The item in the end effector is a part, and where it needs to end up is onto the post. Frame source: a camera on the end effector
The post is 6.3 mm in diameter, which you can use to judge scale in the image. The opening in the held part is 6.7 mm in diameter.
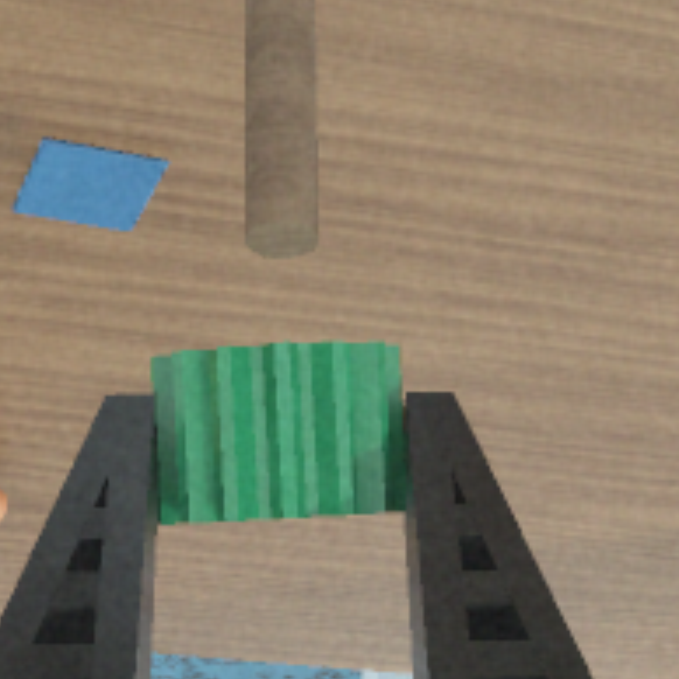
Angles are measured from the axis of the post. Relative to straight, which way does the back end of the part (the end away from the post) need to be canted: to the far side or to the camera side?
Camera side

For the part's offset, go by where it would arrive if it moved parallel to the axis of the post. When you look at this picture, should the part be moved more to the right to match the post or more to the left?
right

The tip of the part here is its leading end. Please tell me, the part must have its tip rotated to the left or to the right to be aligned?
To the right.

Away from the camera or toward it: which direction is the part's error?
Away from the camera.

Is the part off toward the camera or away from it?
away
